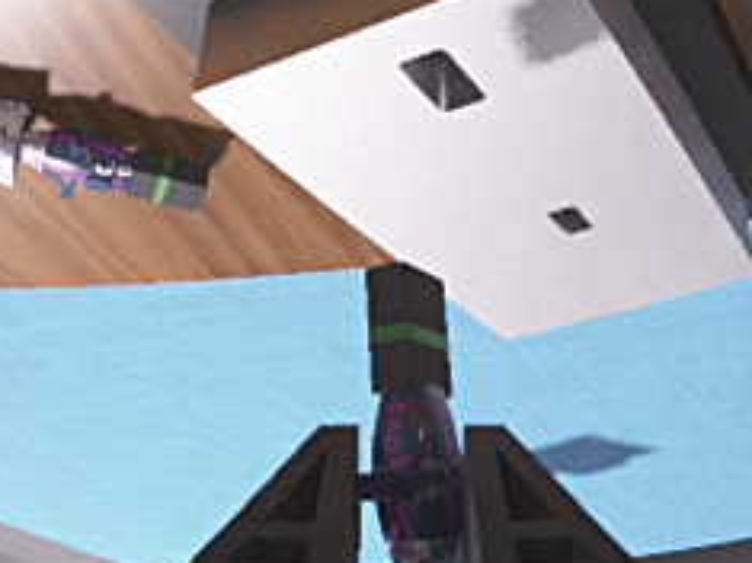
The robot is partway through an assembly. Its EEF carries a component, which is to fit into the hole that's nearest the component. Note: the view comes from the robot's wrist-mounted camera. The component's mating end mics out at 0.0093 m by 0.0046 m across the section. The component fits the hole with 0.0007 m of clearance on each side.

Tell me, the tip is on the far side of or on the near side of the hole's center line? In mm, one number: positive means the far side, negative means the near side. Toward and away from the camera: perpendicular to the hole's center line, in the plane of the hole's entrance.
7.9

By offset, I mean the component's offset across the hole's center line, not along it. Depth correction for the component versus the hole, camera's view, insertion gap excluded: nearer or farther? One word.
nearer

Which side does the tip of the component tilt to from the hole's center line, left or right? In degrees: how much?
left, 4°

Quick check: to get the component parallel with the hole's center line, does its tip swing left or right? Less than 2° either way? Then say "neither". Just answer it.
right

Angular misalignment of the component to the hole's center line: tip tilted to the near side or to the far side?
near side

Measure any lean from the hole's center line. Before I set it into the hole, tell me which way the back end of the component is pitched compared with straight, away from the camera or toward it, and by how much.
Away from the camera by 9°

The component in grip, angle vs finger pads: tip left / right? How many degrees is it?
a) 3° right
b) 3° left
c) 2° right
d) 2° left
b

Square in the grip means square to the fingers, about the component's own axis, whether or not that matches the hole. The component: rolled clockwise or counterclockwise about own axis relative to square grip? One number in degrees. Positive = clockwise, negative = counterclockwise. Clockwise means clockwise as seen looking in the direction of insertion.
-28

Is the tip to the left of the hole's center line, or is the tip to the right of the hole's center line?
left

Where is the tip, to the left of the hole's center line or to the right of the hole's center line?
left

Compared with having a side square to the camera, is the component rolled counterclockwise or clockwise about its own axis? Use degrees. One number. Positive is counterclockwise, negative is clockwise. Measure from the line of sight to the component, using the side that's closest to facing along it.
27
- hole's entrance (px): x=442, y=82
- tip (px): x=405, y=274
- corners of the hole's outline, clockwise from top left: x=394, y=64, x=443, y=46, x=489, y=98, x=442, y=114
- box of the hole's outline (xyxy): [394, 46, 489, 114]
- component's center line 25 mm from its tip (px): x=421, y=512
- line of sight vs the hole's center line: 53°
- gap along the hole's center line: 19.3 mm
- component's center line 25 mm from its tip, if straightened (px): x=402, y=507
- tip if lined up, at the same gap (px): x=445, y=238
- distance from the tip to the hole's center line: 8.9 mm
